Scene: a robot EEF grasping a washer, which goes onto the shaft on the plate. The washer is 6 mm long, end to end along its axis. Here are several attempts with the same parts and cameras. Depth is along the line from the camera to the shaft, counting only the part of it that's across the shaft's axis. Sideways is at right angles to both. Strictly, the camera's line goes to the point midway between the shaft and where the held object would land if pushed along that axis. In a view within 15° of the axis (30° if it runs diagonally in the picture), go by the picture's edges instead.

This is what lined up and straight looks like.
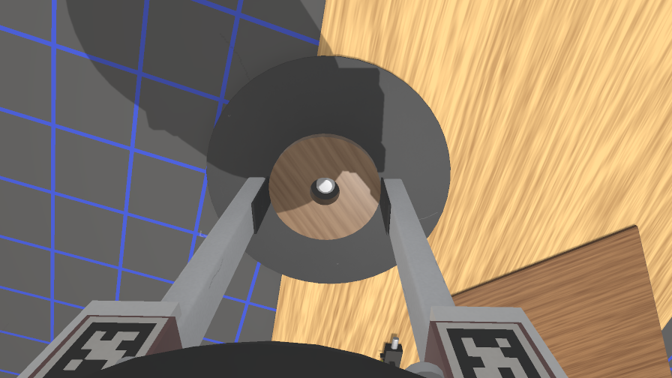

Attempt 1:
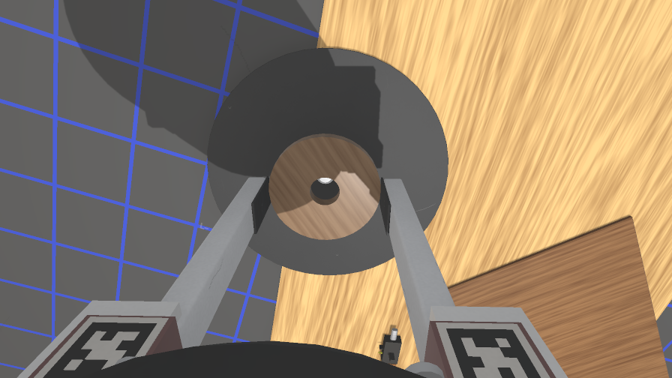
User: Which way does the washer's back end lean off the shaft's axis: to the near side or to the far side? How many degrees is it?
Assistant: 0 degrees
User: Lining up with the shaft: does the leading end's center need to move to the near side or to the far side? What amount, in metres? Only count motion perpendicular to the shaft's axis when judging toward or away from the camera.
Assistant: 0.003 m to the near side
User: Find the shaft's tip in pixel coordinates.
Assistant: (325, 176)

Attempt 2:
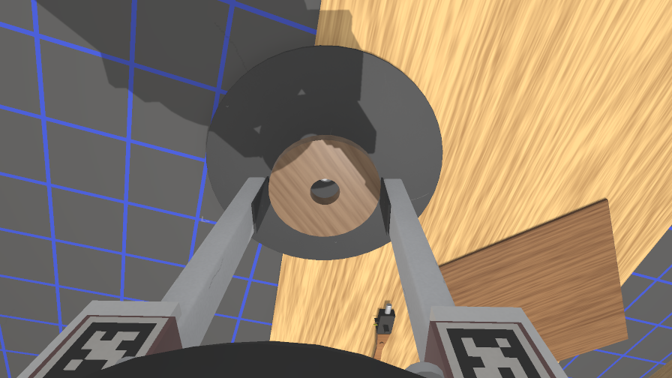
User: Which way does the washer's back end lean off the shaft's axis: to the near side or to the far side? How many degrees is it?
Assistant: 0 degrees
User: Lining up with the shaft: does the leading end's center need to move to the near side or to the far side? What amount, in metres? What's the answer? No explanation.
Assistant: 0.000 m
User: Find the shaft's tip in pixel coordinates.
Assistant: (326, 175)

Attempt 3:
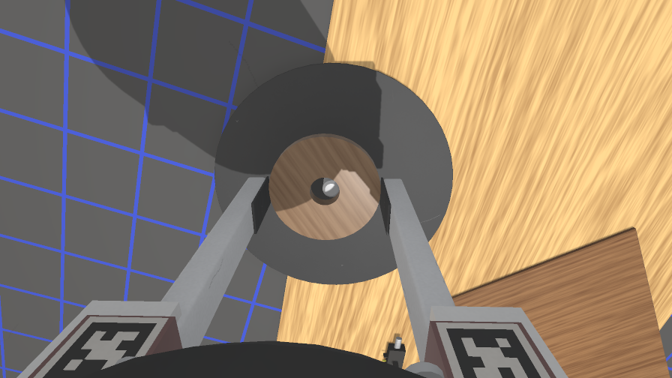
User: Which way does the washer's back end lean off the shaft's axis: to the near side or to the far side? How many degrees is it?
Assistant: 0 degrees
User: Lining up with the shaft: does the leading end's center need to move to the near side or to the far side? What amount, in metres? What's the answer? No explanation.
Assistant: 0.003 m to the far side
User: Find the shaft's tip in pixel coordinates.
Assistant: (331, 189)

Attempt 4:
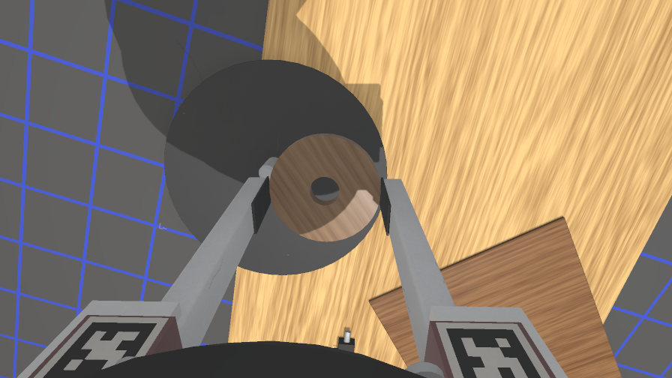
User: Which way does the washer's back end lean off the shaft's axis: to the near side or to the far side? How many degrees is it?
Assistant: 1 degree to the far side
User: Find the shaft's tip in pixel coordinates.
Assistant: (266, 173)

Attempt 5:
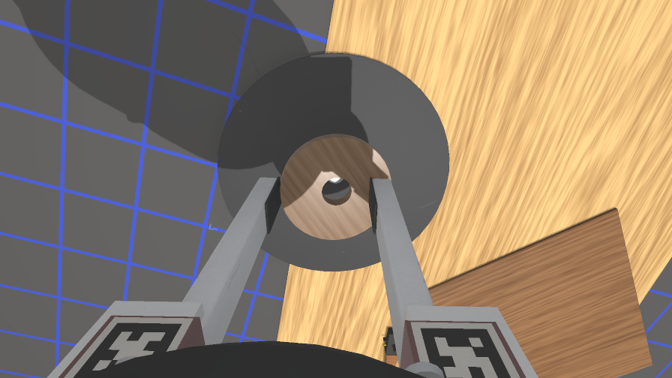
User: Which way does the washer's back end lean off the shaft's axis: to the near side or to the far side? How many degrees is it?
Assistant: 1 degree to the far side
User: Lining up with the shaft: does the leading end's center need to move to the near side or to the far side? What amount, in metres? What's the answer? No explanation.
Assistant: 0.001 m to the near side
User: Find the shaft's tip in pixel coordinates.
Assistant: (335, 176)

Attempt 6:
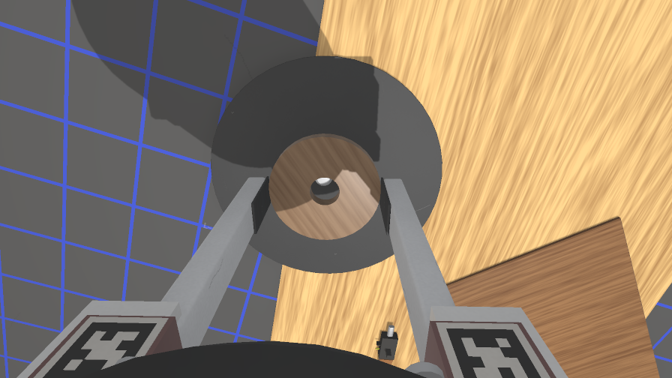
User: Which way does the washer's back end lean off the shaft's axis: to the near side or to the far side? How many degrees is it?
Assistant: 0 degrees
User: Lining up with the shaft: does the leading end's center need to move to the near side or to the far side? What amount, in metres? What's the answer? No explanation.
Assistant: 0.001 m to the far side
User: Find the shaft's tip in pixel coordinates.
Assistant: (323, 178)

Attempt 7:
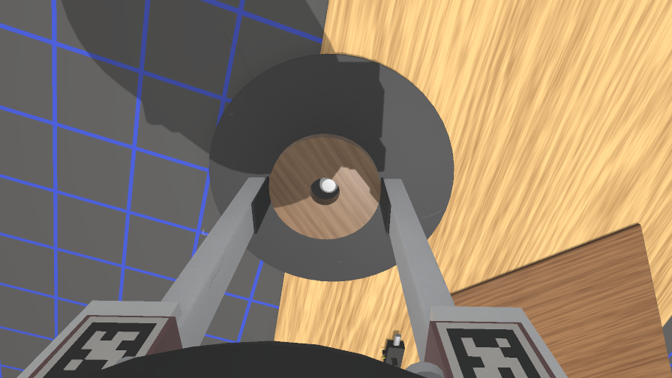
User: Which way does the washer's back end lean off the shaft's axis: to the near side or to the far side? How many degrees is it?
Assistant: 0 degrees
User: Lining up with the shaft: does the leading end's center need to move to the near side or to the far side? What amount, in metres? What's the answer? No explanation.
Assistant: 0.000 m
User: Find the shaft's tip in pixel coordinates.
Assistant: (328, 185)
